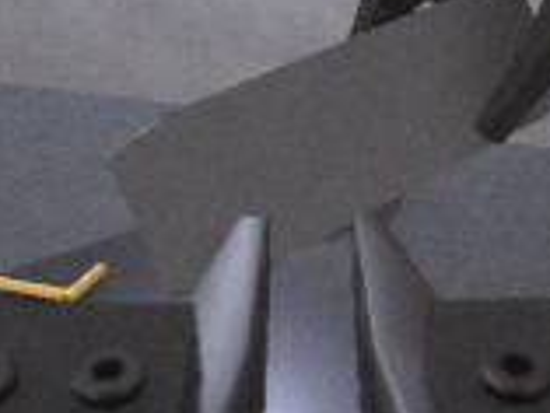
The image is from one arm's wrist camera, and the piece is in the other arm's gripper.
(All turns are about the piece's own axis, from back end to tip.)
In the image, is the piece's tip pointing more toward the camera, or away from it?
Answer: Toward
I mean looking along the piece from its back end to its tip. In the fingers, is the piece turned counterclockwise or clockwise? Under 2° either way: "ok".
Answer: Clockwise
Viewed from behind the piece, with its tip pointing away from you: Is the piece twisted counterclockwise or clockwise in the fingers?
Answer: Clockwise
